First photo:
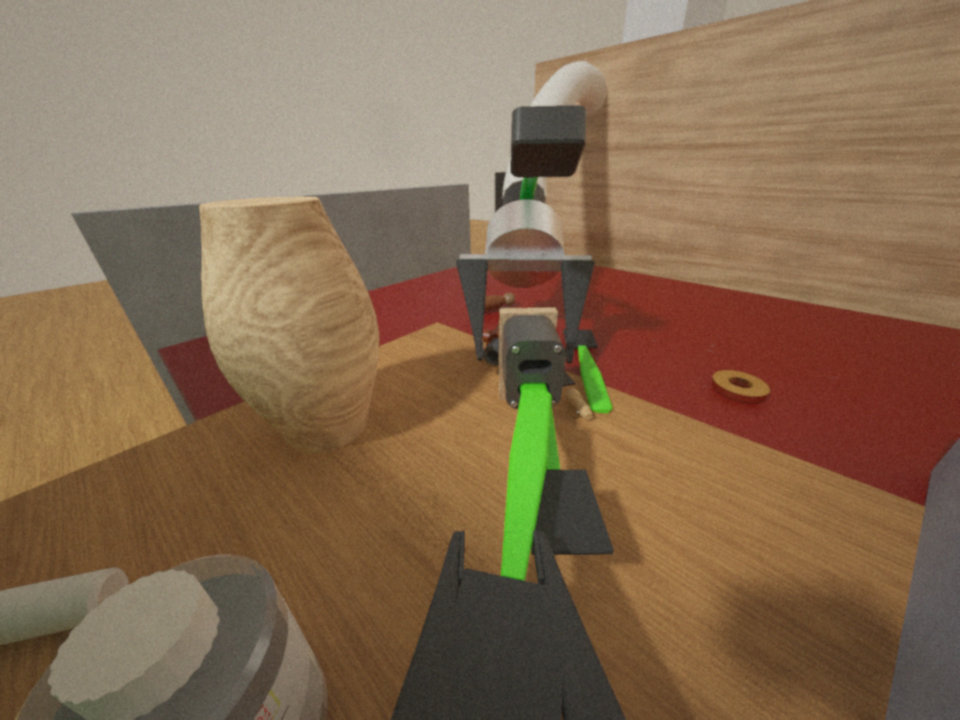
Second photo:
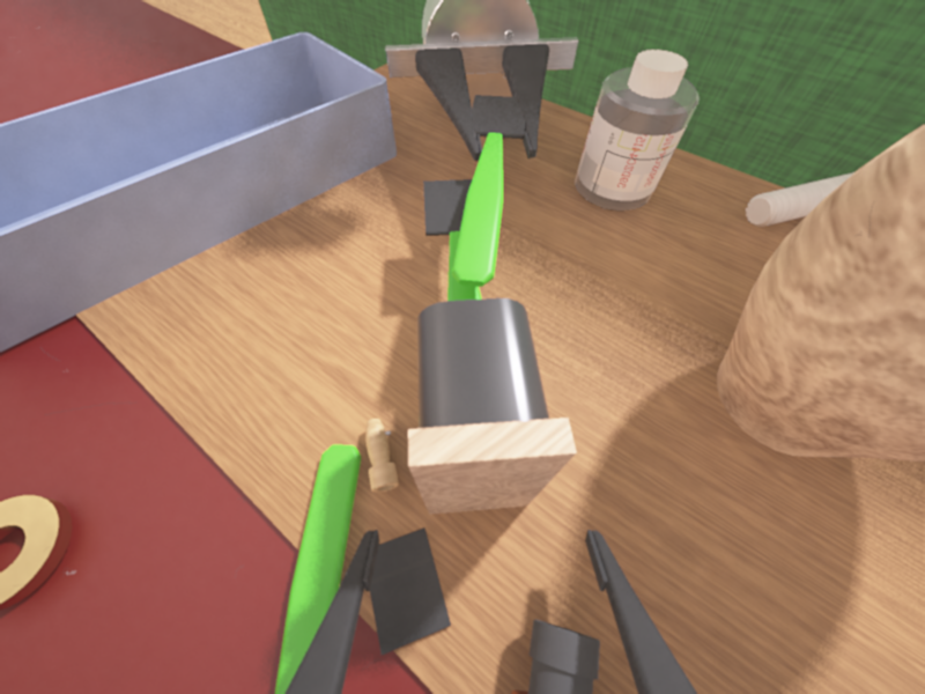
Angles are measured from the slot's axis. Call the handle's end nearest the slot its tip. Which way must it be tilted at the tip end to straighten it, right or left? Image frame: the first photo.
left
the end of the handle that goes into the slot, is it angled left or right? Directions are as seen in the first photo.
right
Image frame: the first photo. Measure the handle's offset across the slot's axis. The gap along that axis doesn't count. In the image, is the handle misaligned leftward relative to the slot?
Yes
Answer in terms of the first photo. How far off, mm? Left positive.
2.6 mm
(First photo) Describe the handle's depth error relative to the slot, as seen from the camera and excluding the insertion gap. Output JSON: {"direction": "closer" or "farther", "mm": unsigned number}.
{"direction": "farther", "mm": 1.3}
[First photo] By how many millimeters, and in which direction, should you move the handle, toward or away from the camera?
1.3 mm toward the camera
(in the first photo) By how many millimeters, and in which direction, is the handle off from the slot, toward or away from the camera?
1.3 mm away from the camera
